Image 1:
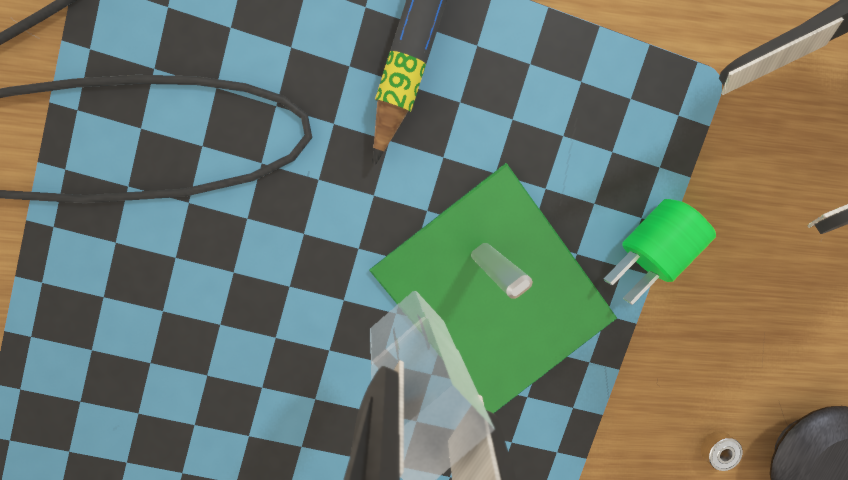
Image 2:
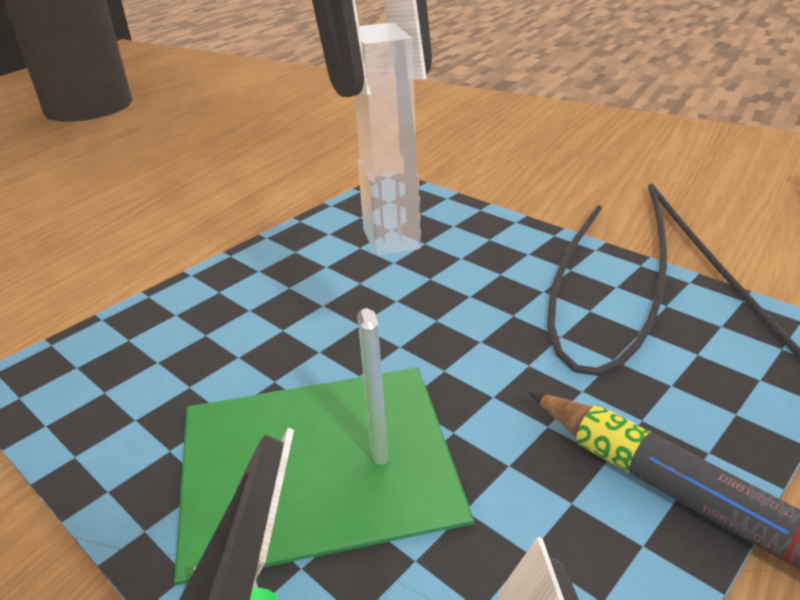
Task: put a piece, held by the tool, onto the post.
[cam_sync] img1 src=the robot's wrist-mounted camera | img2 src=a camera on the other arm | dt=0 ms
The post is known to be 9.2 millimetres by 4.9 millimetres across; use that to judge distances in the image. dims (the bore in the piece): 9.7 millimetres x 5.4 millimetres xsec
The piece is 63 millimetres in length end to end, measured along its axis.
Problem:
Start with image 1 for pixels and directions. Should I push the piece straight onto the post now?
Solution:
Not yet. Turn the piece 3° clockwise, as seen from its tail end. Move the piece 36.1 mm right and 10.0 mm up in the image. Then guide it straight on.

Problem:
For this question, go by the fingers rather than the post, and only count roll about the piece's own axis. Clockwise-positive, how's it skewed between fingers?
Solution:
+22°

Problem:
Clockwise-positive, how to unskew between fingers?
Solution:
-22°
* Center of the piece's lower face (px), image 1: [407, 326]
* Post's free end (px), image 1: [520, 288]
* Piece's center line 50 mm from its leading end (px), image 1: [427, 407]
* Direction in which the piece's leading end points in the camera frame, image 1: [-0.11, -0.18, 0.98]
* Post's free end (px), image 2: [367, 315]
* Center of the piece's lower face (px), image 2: [391, 238]
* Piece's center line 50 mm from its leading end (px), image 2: [382, 80]
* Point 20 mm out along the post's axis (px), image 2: [361, 253]
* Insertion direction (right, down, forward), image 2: [0.05, 0.82, 0.57]
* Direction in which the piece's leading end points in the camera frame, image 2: [0.05, 0.82, 0.57]
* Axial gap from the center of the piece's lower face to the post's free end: 3.1 mm
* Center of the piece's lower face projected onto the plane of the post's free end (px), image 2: [392, 247]
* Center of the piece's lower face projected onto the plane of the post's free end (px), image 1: [406, 322]
